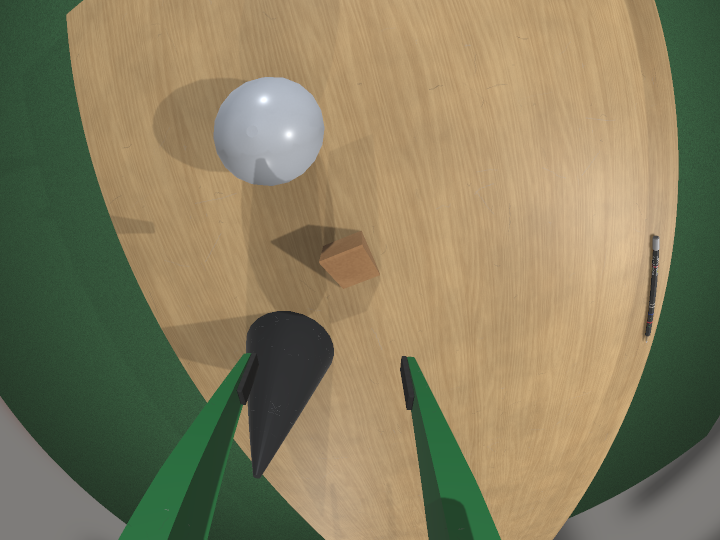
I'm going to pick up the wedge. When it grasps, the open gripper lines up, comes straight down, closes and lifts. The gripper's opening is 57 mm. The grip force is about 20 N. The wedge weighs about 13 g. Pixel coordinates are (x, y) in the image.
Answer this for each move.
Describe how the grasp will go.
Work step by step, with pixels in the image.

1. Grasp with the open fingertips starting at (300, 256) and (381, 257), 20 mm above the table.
Way in: clear.
The fingers overlap it by 12 mm from their tips.
Width at the pads: 35 mm
Once gripped, the pads press on it about 15° from head-on.
Weight: about 13 g
Center of mass: (349, 259), 8 mm horizontally from the middle of where it's gripped
The pads can hold that.
Answer: It's held firmly, and lifts cleanly.
